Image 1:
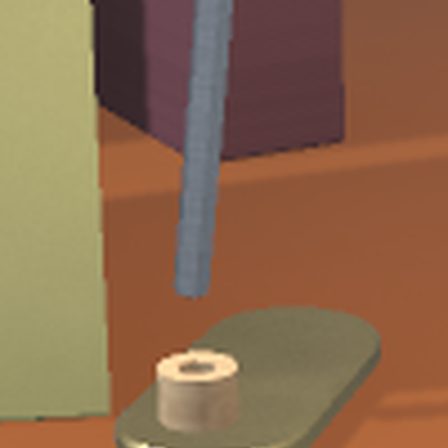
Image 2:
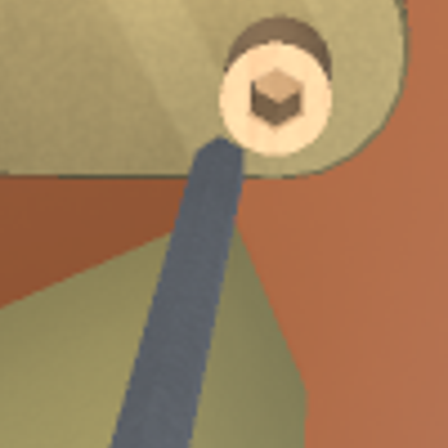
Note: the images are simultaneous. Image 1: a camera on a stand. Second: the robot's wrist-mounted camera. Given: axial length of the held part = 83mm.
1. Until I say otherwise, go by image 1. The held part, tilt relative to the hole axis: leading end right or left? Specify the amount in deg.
6 degrees left
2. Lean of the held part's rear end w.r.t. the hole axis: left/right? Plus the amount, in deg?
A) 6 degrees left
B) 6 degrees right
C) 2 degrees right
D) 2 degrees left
B
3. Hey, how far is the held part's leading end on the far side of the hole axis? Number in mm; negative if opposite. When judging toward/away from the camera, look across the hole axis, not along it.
+4.5
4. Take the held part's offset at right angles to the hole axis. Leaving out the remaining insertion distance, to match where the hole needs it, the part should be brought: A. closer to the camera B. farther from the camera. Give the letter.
A
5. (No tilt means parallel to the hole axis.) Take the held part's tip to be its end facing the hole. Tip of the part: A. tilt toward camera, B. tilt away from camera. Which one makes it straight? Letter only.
A
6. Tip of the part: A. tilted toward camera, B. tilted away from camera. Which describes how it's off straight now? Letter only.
B
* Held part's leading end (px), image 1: (190, 292)
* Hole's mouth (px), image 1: (197, 366)
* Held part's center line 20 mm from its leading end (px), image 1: (203, 128)
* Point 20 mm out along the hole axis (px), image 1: (191, 200)
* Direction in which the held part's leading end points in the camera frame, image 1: [-0.07, 0.93, 0.35]
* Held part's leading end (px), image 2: (220, 163)
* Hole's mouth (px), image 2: (275, 99)
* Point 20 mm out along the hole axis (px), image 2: (262, 210)
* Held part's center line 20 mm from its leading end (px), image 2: (197, 255)
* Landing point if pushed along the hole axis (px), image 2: (227, 123)
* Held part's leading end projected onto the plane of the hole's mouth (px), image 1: (192, 352)
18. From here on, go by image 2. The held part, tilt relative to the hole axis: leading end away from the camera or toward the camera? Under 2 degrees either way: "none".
Away
